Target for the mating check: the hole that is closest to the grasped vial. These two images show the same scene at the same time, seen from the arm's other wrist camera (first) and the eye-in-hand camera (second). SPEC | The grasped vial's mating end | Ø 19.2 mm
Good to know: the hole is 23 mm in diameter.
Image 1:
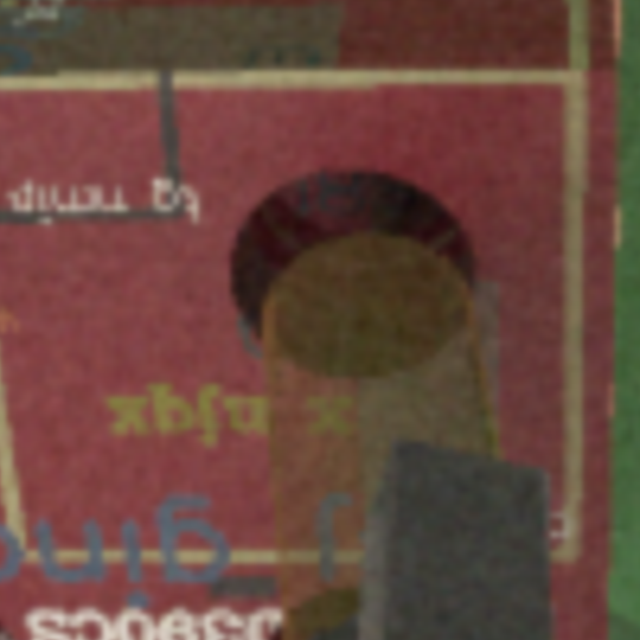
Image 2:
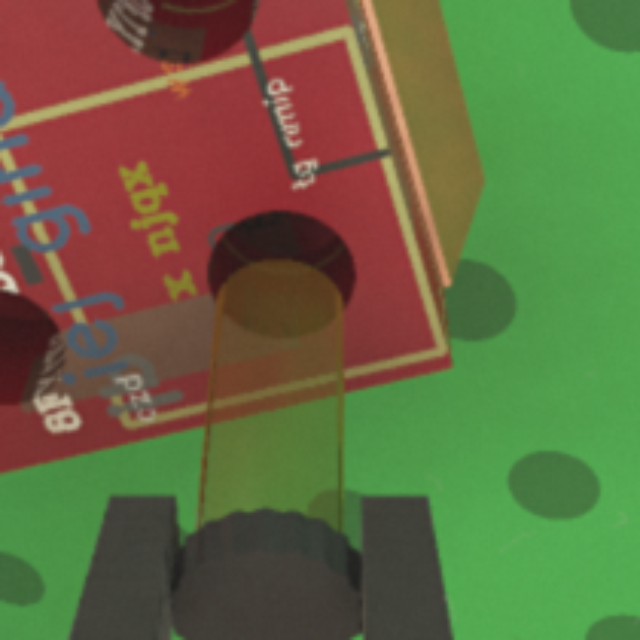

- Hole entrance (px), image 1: (353, 276)
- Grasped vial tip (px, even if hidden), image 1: (366, 317)
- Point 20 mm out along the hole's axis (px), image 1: (340, 400)
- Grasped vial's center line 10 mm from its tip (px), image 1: (375, 382)
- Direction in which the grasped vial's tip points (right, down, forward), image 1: [-0.12, -0.59, 0.80]
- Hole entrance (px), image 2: (281, 276)
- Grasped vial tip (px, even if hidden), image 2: (279, 305)
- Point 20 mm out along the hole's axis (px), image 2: (277, 348)
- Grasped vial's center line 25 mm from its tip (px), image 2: (274, 420)
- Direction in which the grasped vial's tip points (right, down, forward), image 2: [0.00, -0.67, 0.74]
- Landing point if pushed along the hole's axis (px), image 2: (281, 285)
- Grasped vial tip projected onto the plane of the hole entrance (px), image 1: (370, 281)
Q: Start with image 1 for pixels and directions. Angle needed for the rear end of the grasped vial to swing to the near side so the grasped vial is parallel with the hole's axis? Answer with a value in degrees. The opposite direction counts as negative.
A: 1
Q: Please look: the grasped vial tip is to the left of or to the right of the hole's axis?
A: Right
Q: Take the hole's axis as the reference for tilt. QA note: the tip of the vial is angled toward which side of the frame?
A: Left
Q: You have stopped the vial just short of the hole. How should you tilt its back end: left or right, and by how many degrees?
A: Left, 7°
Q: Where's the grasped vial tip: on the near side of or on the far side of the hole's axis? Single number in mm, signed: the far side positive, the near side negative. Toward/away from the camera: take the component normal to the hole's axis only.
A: 0.4
